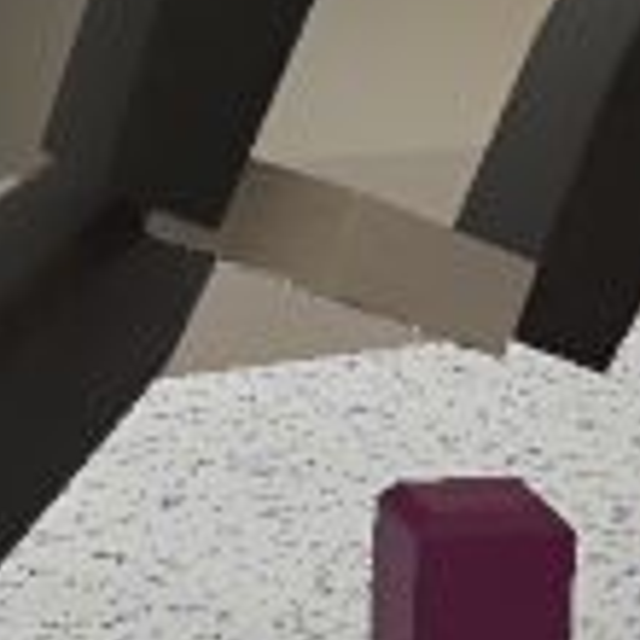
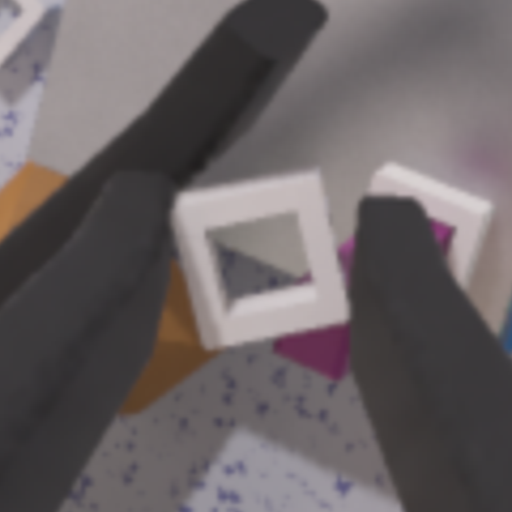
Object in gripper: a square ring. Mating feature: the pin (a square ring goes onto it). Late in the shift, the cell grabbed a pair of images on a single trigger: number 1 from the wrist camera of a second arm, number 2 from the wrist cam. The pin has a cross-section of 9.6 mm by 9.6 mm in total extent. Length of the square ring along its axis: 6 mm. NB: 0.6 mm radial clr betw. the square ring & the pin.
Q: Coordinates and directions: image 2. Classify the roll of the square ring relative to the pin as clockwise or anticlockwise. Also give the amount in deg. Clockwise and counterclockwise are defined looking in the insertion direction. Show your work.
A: Across its leading end, its midline runs from (190, 263) to (334, 232)
Matched to the pin, that would run from (191, 227) to (332, 269)
So it's rolled about 30° anticlockwise
Answer: anticlockwise, 30°

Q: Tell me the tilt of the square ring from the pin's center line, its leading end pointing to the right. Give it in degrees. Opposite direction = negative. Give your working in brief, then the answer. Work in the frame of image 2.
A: Leading end at (262, 248)
10 mm back along its center line: (259, 274)
If it were straight, that would be at (228, 272)
The difference has a component of 29.6 px to the right
At about 8.27 px/mm, that's 29.6 / 8.27 = 3.6 mm
Its tail end leans asin(3.6 / 10) = 21° that way, so its leading end points to the left
Answer: -21

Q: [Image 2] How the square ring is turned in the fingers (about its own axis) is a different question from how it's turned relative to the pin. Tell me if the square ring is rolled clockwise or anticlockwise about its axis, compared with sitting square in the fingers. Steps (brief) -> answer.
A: Across its leading end, its midline runs from (190, 263) to (334, 232)
Square in the fingers, that would run from (189, 241) to (335, 255)
So it's rolled about 18° anticlockwise
Answer: anticlockwise

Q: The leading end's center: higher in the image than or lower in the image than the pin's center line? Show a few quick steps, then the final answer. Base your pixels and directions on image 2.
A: Leading end at (262, 248), pin at (312, 337)
Gap along the axis ≈ 9.4 mm
Pushed straight on, it lands at (291, 227)
Its miss has a component of 107.0 px toward the top of the picture
Scale that way ≈ 7.78 px/mm
Offset = 107.0 / 7.78 = 13.8 mm
Answer: higher

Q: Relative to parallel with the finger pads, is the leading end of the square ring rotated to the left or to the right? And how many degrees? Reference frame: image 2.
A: 0°

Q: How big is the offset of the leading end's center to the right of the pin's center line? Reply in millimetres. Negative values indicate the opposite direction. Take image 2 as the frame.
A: -2.8

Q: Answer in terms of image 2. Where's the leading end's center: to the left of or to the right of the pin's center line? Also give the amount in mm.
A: left, 2.8 mm
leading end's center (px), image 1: (324, 296)
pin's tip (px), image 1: (474, 493)
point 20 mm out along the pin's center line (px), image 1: (490, 154)
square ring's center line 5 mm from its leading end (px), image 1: (352, 220)
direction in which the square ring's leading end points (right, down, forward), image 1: [-0.33, 0.92, -0.19]
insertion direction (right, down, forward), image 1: [-0.05, 1.00, 0.03]
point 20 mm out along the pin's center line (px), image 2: (249, 394)
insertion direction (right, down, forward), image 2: [0.38, -0.16, 0.91]
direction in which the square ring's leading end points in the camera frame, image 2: [0.03, -0.18, 0.98]
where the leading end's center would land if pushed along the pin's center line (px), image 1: (317, 447)
